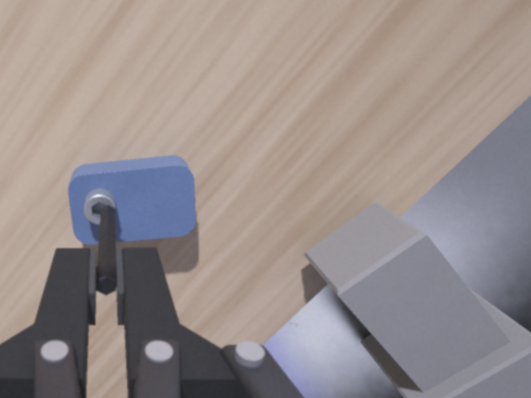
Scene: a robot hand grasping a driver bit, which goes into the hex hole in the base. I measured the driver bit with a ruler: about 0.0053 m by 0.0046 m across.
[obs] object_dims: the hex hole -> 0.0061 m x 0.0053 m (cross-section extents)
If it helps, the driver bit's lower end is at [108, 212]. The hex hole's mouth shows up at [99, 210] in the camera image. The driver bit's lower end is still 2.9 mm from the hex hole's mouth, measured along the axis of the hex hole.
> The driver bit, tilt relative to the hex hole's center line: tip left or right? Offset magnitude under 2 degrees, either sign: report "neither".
neither

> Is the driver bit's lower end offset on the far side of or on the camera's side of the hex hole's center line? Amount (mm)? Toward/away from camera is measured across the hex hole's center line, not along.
Camera's side, 0.6 mm

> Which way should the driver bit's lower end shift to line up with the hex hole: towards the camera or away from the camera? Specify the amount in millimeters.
Away, 0.6 mm

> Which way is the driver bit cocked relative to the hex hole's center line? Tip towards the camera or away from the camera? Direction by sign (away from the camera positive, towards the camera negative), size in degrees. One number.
0

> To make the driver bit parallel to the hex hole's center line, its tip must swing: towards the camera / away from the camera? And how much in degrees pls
0 degrees
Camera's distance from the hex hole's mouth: 16.3 cm
